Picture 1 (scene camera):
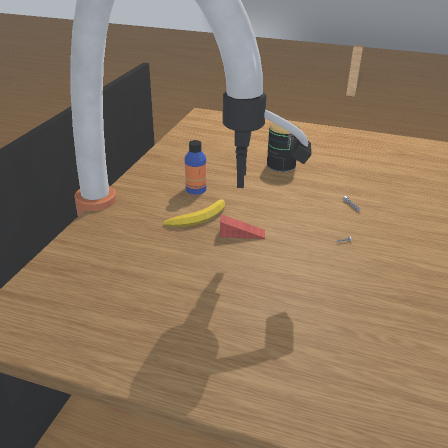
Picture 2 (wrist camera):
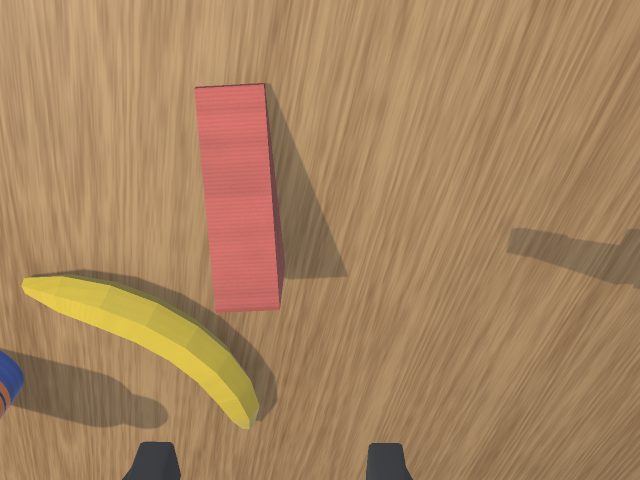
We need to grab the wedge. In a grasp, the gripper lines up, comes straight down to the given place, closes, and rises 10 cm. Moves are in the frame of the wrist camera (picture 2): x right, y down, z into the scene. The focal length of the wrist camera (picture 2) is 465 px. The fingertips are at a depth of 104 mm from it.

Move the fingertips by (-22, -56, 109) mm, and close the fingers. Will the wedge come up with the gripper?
Yes.
